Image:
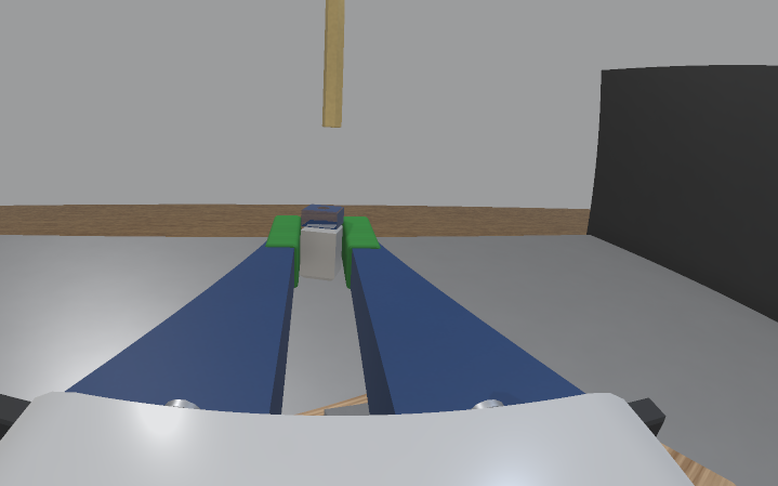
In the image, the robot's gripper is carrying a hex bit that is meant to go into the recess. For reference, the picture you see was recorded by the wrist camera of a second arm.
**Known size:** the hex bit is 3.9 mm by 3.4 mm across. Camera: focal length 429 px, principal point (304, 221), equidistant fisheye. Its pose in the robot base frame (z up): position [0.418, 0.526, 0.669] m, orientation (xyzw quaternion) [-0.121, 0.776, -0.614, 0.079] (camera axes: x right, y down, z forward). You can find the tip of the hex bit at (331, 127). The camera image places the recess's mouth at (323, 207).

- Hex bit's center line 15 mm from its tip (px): (333, 52)
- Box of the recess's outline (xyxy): [316, 206, 329, 209]
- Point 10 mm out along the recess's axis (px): (324, 178)
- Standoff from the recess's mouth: 26.8 mm
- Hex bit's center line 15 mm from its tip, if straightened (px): (333, 52)
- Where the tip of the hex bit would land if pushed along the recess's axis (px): (326, 258)
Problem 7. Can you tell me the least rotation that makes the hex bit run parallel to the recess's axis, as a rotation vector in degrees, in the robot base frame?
[0, 0, 0]
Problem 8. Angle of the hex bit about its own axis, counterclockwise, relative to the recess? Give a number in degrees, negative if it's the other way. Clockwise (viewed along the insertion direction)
0
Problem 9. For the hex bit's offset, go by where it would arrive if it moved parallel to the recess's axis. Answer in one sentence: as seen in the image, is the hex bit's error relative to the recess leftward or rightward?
Its error is rightward.
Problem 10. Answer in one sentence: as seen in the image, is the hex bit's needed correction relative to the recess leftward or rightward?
Its needed correction is leftward.
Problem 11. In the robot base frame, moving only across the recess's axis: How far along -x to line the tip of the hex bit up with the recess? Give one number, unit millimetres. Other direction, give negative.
-14.4
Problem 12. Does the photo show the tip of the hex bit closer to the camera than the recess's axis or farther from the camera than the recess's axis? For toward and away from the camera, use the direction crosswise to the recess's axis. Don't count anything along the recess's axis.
Closer
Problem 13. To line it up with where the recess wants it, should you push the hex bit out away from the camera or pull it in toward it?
Push out
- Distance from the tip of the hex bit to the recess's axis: 56.8 mm
